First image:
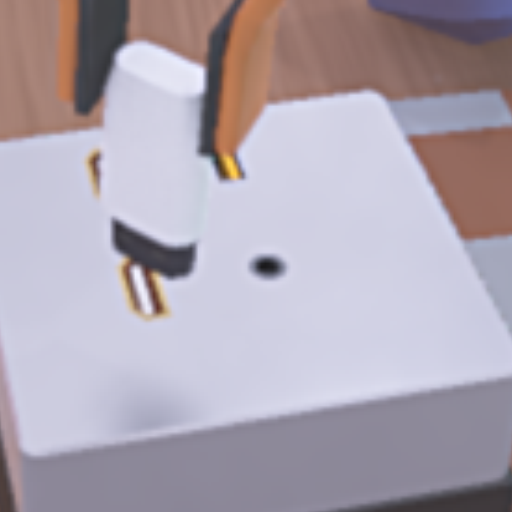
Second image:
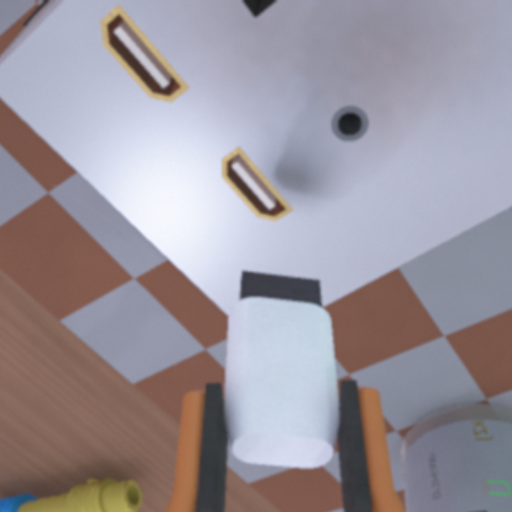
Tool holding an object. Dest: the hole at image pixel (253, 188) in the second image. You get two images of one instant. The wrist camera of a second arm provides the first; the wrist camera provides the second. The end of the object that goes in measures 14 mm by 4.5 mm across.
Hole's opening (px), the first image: (141, 286)
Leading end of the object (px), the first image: (148, 258)
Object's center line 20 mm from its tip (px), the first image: (156, 159)
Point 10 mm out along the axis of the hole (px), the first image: (141, 240)
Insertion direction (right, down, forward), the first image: [0.00, 0.82, 0.58]
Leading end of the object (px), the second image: (279, 283)
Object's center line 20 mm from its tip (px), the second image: (280, 364)
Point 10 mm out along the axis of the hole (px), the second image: (248, 218)
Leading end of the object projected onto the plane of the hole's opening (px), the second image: (283, 232)
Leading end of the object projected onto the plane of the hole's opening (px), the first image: (149, 334)
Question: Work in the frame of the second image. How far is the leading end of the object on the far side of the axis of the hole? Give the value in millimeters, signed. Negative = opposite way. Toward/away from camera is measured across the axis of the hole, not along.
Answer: +8.7
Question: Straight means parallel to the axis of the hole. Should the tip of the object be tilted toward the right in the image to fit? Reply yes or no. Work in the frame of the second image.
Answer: yes
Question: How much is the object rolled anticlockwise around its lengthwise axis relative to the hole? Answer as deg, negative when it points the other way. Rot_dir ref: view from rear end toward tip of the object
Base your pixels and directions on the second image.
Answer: +43
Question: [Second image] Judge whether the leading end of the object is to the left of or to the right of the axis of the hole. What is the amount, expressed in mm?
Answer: 6.8 mm right
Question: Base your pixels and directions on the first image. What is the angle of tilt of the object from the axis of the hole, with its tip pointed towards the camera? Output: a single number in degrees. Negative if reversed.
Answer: -2
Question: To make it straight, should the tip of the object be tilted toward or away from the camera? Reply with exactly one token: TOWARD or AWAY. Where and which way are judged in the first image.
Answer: TOWARD
